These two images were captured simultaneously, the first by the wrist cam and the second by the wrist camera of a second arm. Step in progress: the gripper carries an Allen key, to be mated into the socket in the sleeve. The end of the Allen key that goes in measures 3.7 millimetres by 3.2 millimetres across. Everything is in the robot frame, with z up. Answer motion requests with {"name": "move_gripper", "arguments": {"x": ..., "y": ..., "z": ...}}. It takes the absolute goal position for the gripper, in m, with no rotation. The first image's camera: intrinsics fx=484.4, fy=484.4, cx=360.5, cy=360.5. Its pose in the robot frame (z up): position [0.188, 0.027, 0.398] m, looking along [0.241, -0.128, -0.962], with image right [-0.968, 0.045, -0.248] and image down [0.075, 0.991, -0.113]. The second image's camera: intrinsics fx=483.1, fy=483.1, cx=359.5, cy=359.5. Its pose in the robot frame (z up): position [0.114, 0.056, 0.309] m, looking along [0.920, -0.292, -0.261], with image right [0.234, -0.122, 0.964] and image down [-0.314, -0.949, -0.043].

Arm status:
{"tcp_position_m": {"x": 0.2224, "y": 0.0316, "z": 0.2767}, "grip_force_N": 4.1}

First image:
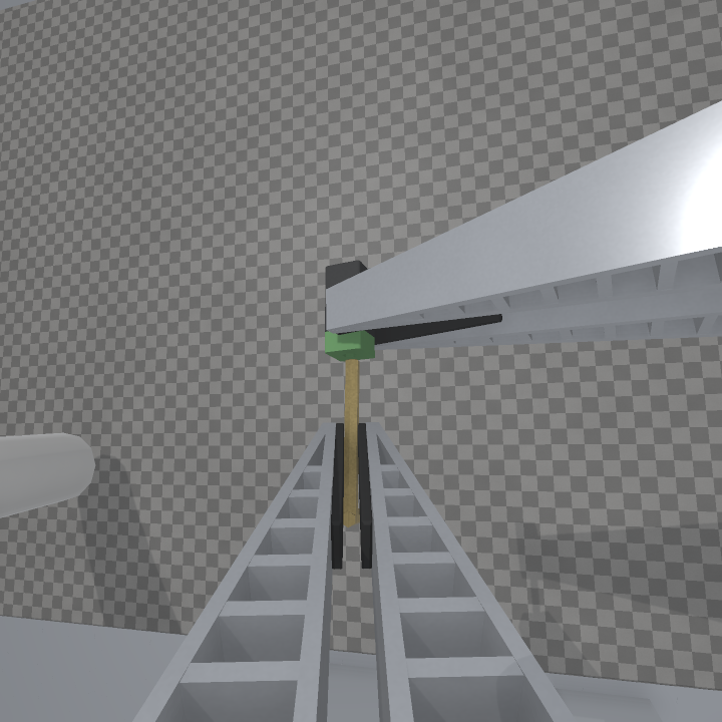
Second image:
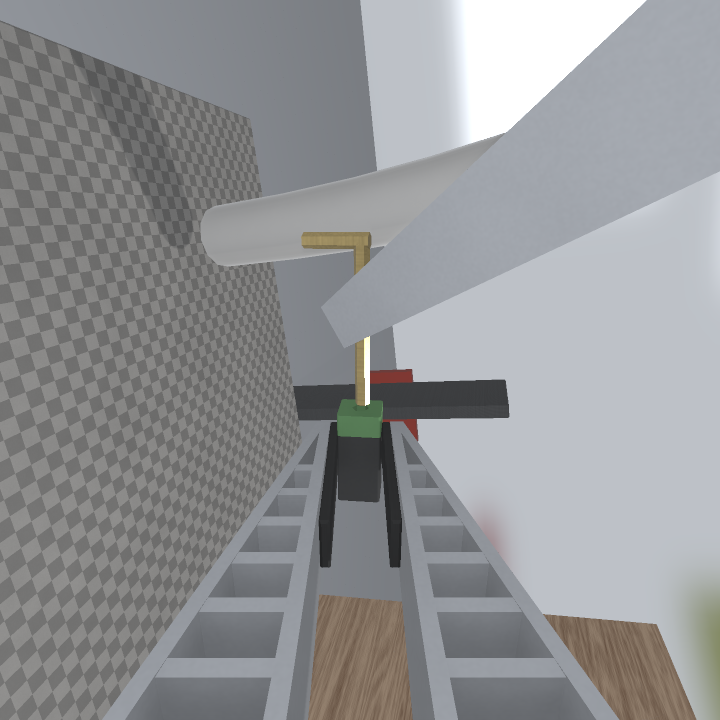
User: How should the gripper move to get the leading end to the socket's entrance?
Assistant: {"name": "move_gripper", "arguments": {"x": 0.2232, "y": 0.0301, "z": 0.2758}}
